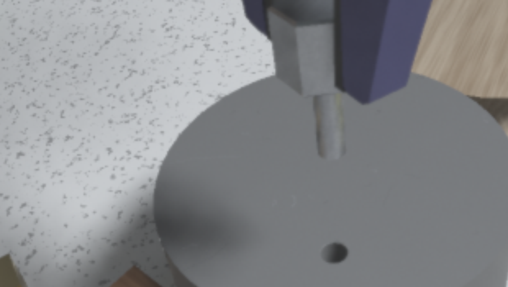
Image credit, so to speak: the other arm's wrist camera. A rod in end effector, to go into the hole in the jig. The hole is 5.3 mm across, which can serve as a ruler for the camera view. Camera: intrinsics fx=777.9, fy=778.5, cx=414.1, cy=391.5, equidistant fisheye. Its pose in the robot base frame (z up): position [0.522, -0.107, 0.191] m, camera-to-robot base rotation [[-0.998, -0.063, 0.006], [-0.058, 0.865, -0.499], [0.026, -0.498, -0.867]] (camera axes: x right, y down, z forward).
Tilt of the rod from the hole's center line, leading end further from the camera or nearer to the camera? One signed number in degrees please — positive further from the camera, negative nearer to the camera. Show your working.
If it were straight, the rod would be seen about 48° from end-on
It's seen about 52° from end-on
Its upper end leans 52 - 48 = 4° further from the camera, so its leading end points nearer to the camera
Answer: -4
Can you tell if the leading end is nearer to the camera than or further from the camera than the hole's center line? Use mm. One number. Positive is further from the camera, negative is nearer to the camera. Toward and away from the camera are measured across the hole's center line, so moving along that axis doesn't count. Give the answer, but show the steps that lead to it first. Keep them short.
Leading end at [332, 150], hole at [334, 252]
Gap along the axis ≈ 27.1 mm
Pushed straight in, it lands at [339, 253]
Its miss has a component of 1.7 px nearer to the camera
Scale that way ≈ 3.92 px/mm
Offset = 1.7 / 3.92 = 0.4 mm
Answer: -0.4
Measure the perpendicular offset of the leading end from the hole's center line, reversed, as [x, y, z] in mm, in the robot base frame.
[1.1, -0.2, 0.0]
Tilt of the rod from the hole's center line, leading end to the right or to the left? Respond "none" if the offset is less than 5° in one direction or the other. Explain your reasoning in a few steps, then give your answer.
Leading end at [332, 150]
20 mm back along its center line: [323, 49]
If it were straight, that would be at [325, 54]
The difference has a component of 1.8 px to the left
At about 6.7 px/mm, that's 1.8 / 6.7 = 0.3 mm
Its upper end leans asin(0.3 / 20) = 1° that way, so its leading end points to the right
Answer: none
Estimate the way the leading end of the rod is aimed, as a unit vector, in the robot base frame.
[-0.03, 0.06, -1.00]
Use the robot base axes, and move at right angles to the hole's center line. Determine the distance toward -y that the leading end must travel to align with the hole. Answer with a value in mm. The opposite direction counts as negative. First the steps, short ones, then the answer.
Move to the right ≈ -1.1 mm, along [-0.98, -0.18, 0.00]
Move further from the camera ≈ 0.4 mm, along [0.18, -0.98, 0.00]
y: -1.1 × -0.18 + 0.4 × -0.98 = -0.2 mm
Answer: 0.2
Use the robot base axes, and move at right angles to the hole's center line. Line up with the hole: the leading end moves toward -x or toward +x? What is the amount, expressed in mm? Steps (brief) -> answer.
Move to the right ≈ -1.1 mm, along [-0.98, -0.18, 0.00]
Move further from the camera ≈ 0.4 mm, along [0.18, -0.98, 0.00]
x: -1.1 × -0.98 + 0.4 × 0.18 = 1.2 mm
Answer: 1.2 mm +x
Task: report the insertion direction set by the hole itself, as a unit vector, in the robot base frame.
[0.00, 0.00, -1.00]
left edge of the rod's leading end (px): [317, 152]
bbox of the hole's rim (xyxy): [320, 242, 347, 263]
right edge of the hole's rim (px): [347, 251]
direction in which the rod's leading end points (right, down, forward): [0.00, 0.55, 0.83]
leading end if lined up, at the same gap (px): [325, 149]
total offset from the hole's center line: 1.2 mm
